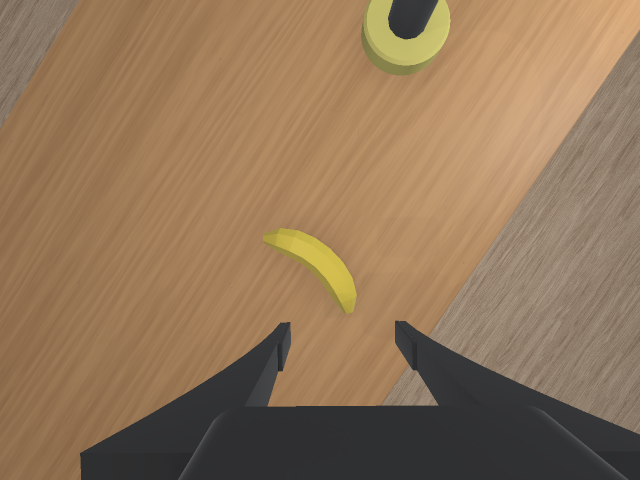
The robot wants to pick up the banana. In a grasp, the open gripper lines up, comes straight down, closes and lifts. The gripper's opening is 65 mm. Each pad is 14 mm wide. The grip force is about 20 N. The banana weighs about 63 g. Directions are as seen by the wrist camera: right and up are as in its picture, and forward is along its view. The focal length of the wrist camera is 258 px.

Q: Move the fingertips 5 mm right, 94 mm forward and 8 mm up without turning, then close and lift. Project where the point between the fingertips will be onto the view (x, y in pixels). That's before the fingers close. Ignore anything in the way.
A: [339, 290]

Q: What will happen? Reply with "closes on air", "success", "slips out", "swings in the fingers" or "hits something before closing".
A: closes on air

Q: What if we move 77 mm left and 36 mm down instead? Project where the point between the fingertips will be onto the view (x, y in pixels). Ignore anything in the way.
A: [219, 390]

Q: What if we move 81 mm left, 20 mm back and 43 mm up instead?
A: [198, 266]

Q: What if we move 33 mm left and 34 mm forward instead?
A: [295, 316]

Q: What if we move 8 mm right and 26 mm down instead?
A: [355, 373]
